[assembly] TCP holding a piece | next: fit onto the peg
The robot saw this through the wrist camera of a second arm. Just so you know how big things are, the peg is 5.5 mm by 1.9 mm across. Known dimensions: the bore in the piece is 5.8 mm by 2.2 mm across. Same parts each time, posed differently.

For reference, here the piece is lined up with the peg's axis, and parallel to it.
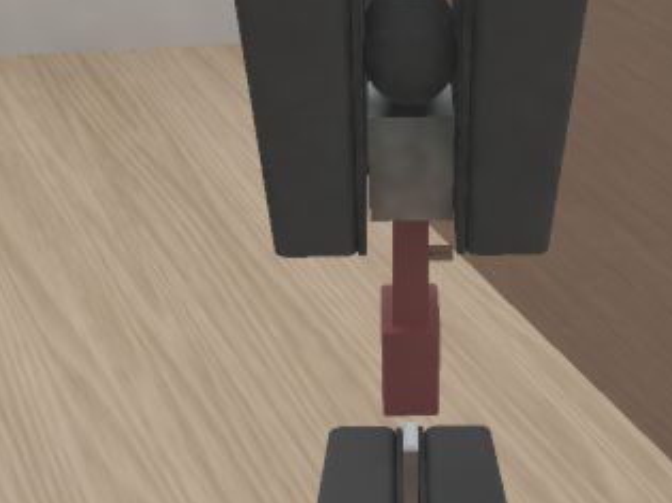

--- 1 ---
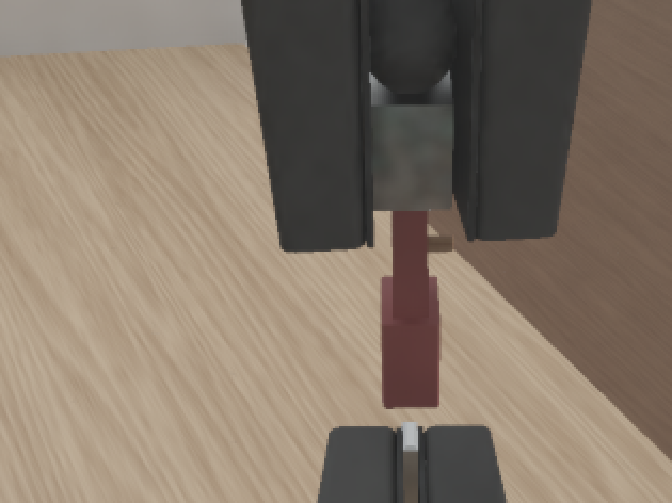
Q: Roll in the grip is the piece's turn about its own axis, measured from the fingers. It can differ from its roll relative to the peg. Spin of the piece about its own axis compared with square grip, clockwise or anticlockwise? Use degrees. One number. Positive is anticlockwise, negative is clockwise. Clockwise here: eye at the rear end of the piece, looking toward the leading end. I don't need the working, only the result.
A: -5
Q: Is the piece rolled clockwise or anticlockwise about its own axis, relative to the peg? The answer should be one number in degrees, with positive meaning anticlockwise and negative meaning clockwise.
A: 0
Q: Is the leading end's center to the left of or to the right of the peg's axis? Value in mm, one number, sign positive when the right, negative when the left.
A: 0.0
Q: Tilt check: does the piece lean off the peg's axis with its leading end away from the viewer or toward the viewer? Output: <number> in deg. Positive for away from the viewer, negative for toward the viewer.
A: 0
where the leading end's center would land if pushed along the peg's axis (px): (410, 433)
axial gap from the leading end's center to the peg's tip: 7.8 mm

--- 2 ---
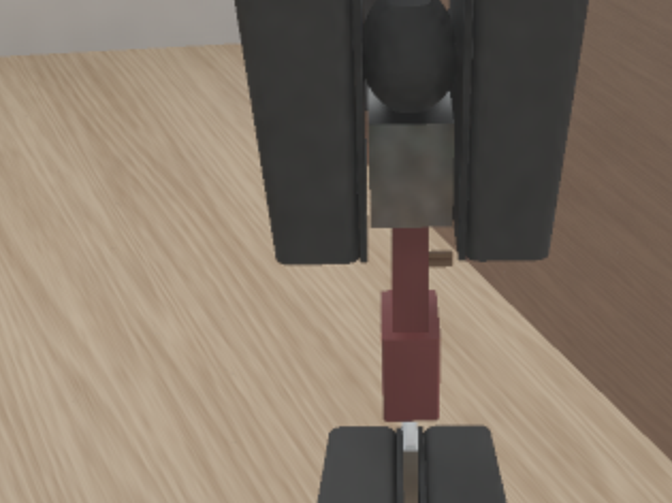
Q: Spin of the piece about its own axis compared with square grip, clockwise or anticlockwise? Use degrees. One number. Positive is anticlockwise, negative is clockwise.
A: 0
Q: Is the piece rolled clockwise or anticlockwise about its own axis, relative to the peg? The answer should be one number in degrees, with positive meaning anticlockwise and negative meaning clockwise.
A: 1
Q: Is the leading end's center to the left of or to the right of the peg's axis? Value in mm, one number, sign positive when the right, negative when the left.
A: 0.0
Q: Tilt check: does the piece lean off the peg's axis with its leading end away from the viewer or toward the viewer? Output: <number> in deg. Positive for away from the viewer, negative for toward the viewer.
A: 0
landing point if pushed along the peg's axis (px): (409, 433)
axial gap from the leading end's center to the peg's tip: 5.9 mm

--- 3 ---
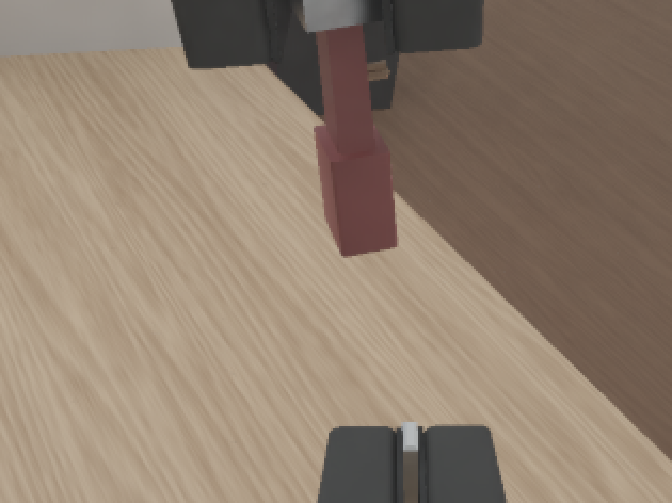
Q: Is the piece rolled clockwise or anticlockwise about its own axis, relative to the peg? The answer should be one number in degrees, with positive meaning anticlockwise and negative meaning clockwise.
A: 14
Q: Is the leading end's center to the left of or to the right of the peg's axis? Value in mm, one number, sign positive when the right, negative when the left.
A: -5.6
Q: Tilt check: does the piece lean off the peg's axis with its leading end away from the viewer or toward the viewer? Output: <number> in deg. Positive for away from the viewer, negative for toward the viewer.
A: -1
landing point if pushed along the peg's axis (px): (365, 400)
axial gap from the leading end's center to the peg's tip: 25.0 mm

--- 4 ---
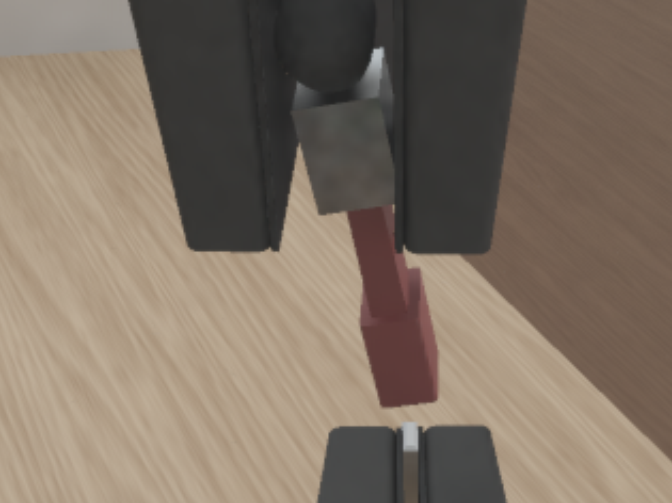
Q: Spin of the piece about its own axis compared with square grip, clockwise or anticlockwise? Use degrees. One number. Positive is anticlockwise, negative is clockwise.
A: 0
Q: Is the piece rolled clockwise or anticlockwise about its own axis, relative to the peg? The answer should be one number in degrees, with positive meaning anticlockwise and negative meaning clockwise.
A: -2
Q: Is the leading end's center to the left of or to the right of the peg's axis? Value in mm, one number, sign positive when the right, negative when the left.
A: 0.0
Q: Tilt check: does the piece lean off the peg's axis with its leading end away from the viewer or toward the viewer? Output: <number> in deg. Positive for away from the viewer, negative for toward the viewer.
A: 1
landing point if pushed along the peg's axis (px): (410, 445)
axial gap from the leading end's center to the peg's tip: 10.2 mm

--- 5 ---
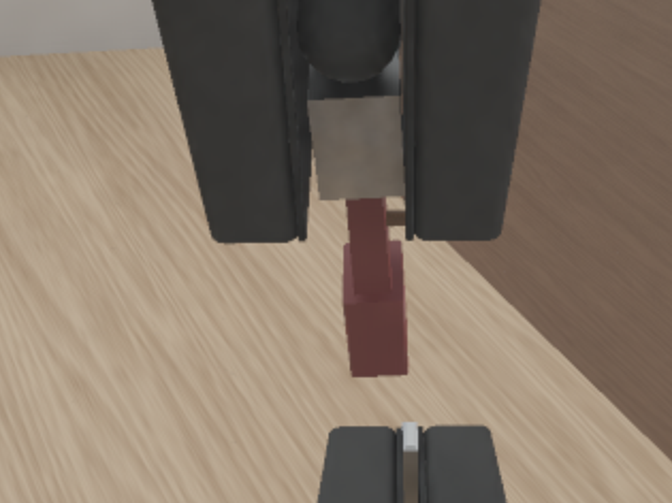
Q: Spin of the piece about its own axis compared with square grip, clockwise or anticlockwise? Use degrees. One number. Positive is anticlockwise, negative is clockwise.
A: 0
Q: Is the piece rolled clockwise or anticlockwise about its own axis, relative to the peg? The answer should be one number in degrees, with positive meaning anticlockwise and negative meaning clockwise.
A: 0
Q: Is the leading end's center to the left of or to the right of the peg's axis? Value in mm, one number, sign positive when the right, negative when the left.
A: -3.6
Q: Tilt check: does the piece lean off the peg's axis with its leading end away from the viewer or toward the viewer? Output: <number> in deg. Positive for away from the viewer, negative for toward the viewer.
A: 10
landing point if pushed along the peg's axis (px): (381, 430)
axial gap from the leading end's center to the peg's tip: 12.8 mm

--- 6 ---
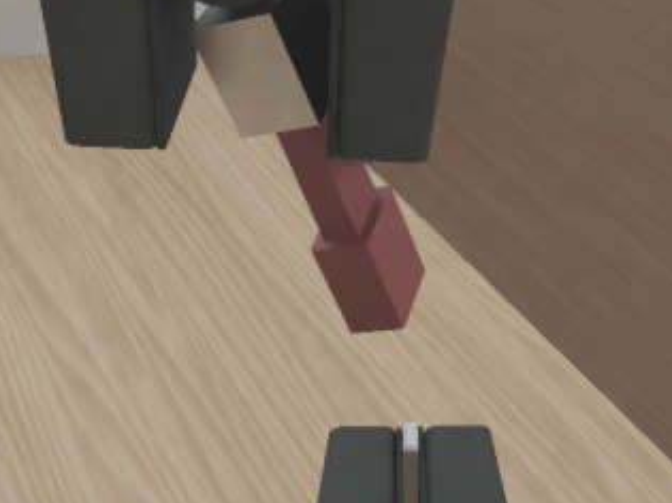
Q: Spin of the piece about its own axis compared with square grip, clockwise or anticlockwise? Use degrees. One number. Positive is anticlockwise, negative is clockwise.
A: -15
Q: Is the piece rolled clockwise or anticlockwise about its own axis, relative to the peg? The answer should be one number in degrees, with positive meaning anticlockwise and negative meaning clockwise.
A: -16
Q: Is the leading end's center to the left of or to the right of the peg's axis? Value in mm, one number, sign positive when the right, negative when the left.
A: -2.4
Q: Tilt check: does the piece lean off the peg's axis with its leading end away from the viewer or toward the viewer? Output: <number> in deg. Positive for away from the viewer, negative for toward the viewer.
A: 4
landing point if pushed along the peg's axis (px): (391, 447)
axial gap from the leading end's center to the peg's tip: 21.4 mm

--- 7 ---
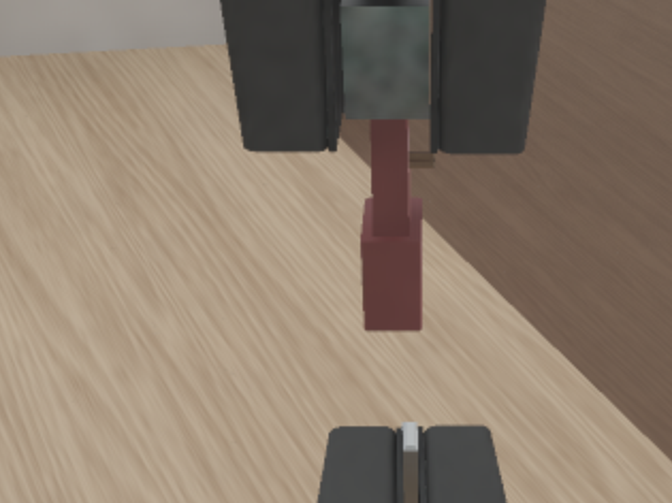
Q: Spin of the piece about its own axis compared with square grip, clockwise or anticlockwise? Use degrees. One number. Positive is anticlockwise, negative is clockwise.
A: 0
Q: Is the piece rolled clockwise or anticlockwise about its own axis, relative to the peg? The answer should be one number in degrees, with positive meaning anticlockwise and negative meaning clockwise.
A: -2
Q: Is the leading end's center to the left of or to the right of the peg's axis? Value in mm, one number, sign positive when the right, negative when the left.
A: -1.9
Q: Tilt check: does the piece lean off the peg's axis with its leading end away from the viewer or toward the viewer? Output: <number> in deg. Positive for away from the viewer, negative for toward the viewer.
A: 0
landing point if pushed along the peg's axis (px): (395, 419)
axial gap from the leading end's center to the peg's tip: 16.9 mm
